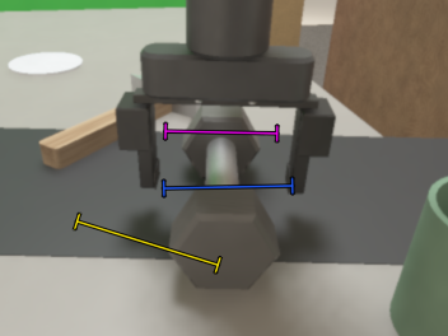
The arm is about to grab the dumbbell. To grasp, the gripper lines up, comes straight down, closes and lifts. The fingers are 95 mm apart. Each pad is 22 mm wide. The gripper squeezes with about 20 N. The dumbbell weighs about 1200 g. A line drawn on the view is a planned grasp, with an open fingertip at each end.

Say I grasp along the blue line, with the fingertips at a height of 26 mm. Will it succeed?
Yes
